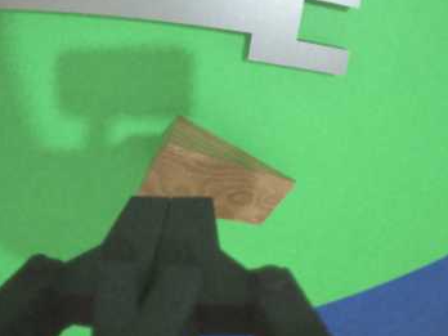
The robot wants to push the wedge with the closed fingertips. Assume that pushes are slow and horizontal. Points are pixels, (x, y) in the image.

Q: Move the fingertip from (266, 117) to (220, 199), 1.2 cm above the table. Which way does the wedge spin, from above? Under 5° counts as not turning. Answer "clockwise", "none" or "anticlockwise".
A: clockwise
